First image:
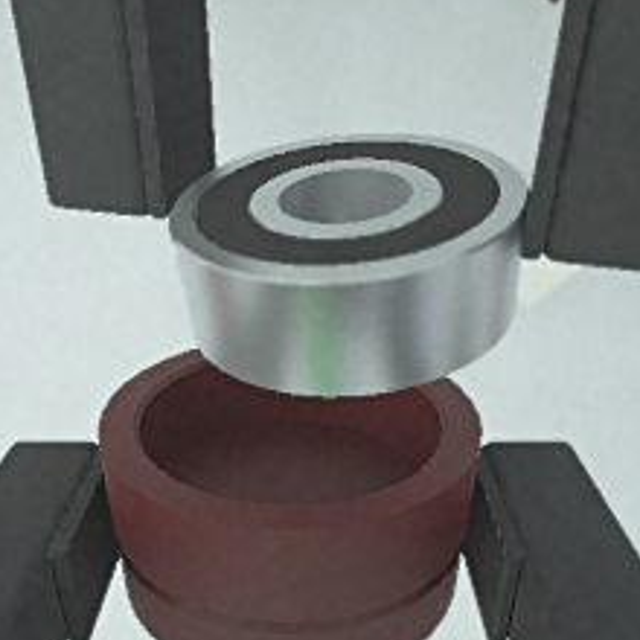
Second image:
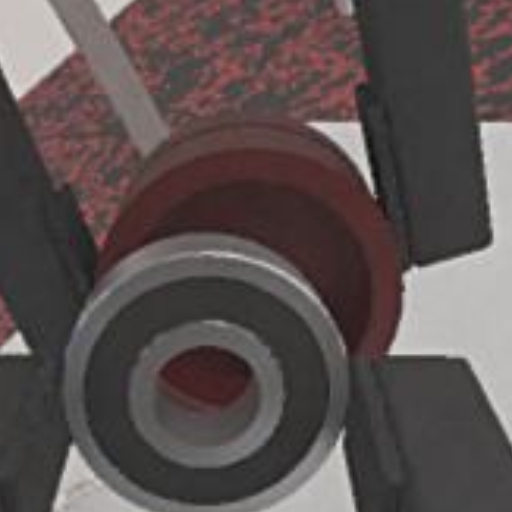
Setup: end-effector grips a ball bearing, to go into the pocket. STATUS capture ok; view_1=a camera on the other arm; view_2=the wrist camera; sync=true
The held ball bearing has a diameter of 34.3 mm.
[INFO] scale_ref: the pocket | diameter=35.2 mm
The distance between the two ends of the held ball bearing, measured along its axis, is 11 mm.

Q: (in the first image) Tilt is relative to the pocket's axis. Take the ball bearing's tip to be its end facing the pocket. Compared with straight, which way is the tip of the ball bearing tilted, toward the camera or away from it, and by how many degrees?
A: Away from the camera, 8°
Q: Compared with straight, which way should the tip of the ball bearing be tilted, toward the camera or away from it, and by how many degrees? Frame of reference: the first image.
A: Toward the camera, 8°
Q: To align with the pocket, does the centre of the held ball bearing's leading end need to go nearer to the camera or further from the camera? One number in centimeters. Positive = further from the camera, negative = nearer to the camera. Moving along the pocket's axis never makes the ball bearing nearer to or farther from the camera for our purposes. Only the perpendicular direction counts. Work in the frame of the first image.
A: -0.05
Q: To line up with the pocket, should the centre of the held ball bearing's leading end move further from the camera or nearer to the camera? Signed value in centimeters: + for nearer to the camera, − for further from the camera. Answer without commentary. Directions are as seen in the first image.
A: 0.05
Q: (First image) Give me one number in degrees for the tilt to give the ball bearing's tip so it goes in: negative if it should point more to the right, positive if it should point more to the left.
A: +6°
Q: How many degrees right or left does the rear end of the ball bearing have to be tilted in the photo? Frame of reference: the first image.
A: 6° right.
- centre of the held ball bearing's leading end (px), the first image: (350, 301)
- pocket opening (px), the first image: (291, 413)
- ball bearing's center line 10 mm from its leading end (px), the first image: (345, 206)
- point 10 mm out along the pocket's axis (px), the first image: (290, 331)
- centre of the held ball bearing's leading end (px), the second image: (204, 366)
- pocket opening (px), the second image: (248, 307)
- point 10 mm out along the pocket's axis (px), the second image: (249, 339)
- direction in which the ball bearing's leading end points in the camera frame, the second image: [-0.04, -0.42, 0.91]
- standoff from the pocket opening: 1.33 cm
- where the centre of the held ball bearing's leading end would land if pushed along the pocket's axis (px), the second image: (206, 322)
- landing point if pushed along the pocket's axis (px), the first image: (345, 411)
